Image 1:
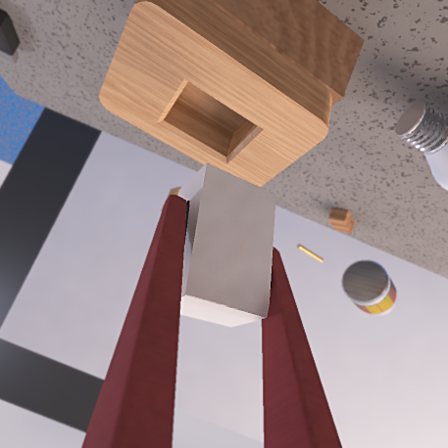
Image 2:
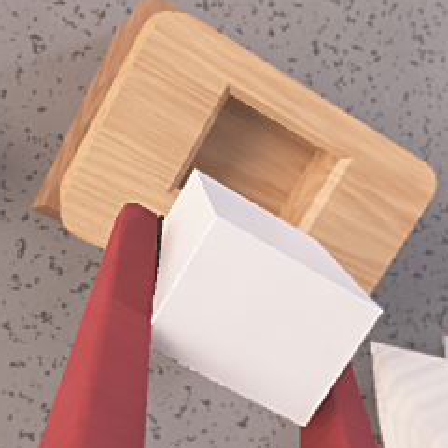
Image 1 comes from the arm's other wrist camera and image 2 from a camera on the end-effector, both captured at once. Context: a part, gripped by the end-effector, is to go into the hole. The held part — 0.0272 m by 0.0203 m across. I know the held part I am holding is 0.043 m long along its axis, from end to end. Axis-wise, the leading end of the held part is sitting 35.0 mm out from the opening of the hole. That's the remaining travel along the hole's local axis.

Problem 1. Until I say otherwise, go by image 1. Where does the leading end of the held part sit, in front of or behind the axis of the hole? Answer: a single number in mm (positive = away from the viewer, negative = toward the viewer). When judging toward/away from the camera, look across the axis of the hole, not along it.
-9.3
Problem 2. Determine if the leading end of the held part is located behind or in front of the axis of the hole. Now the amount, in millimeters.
9.3 mm in front
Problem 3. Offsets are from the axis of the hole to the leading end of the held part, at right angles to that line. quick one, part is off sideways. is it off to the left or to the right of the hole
to the right
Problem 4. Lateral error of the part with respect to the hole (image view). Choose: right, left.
Right
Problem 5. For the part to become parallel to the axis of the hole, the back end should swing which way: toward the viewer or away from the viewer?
Toward
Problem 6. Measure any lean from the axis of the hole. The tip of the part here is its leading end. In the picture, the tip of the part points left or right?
left
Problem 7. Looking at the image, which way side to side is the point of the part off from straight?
Left
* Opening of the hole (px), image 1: (208, 126)
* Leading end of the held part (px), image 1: (226, 191)
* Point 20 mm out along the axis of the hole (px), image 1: (195, 162)
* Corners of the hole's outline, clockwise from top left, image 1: (186, 84), (256, 129), (225, 160), (161, 123)
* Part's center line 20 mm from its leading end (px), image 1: (220, 243)
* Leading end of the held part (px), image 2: (228, 249)
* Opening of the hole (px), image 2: (261, 175)
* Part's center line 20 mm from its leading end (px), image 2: (241, 279)
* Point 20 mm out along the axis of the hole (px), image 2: (285, 196)
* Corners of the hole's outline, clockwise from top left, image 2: (231, 94), (342, 160), (288, 249), (177, 190)
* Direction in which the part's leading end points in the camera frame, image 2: [-0.11, -0.29, 0.95]
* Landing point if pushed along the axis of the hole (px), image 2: (196, 203)
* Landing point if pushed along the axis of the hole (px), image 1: (246, 121)
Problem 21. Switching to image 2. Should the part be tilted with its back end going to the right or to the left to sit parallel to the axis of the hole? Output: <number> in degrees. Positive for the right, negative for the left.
6
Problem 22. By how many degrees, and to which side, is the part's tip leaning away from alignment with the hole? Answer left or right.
6 degrees, right
